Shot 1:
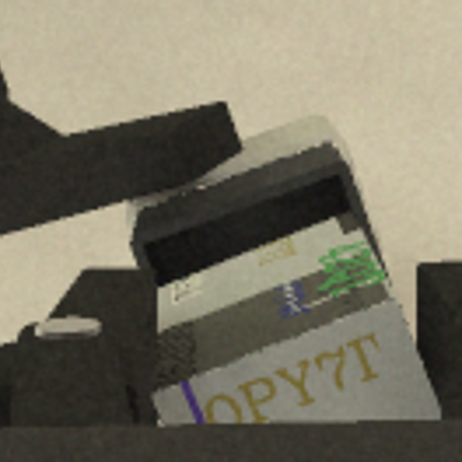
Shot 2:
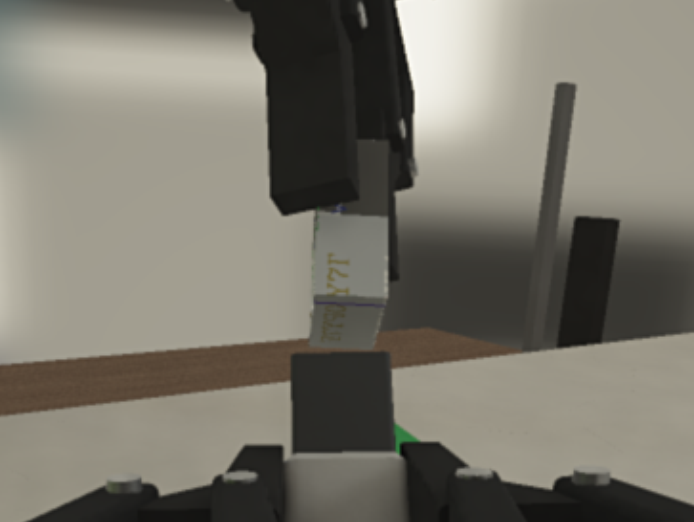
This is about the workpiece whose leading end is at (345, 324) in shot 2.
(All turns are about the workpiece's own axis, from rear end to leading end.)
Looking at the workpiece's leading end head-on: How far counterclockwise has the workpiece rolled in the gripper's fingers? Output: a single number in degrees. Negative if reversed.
-21
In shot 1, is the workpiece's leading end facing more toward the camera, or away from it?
away
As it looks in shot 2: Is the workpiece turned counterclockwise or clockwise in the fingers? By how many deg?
clockwise, 21°
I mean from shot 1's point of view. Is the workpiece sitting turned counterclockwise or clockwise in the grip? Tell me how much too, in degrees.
counterclockwise, 21°
